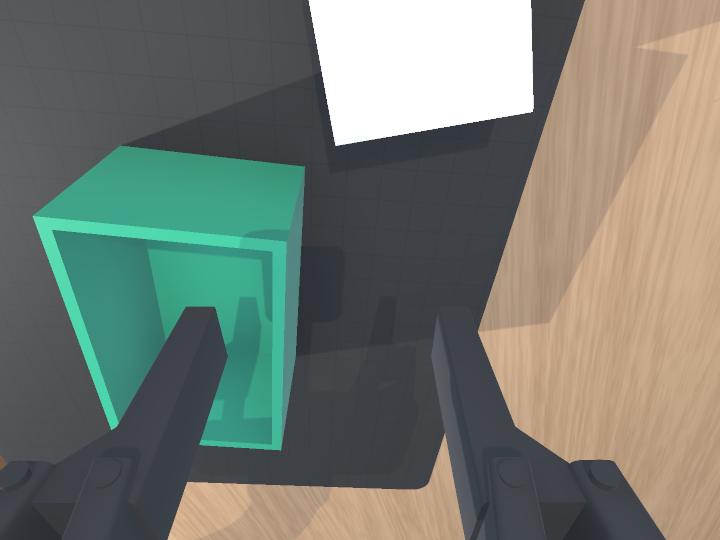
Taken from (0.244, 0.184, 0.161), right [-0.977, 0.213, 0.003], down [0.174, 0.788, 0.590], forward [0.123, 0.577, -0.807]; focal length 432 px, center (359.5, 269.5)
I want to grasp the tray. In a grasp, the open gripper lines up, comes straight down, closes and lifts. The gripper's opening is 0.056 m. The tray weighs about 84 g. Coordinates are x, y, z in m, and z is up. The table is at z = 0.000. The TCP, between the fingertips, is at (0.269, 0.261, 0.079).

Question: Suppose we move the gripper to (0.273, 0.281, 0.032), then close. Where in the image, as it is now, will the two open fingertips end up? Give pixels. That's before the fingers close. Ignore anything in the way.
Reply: (261, 284) and (410, 284)

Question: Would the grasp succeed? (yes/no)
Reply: yes

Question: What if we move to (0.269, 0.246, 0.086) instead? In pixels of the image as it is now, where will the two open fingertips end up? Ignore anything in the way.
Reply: (187, 311) and (432, 311)

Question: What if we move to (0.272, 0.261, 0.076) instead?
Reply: (213, 329) and (421, 329)

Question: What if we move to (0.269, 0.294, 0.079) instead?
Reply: (263, 407) and (446, 407)

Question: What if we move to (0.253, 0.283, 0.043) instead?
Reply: (313, 297) and (471, 297)
